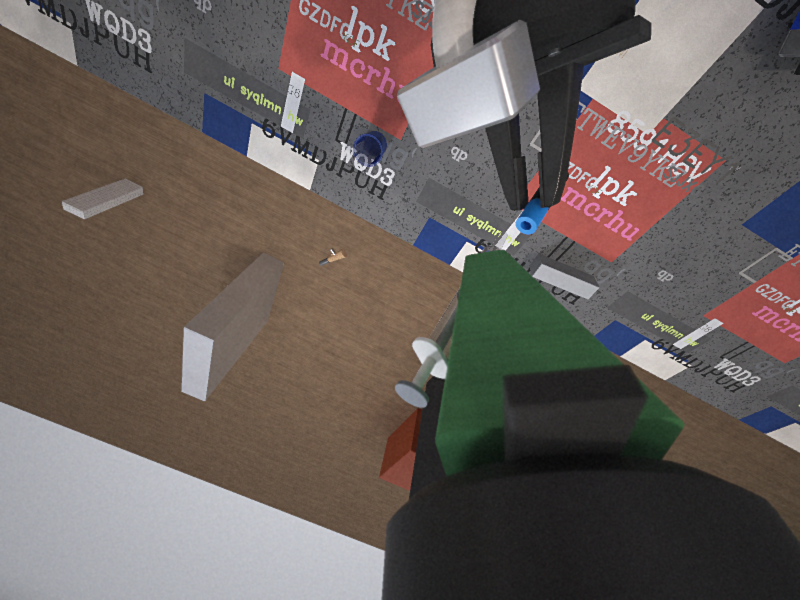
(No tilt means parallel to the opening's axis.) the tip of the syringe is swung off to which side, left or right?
left
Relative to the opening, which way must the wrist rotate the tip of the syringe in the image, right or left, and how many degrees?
Right, 3 degrees
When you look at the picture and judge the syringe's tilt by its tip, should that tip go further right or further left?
The tip should go further right.
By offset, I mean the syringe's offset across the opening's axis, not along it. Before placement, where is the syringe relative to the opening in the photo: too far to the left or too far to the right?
It's too far to the left.
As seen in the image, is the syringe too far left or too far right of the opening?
Too far left
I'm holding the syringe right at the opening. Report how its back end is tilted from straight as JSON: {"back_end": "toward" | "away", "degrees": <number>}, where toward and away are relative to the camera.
{"back_end": "toward", "degrees": 11}
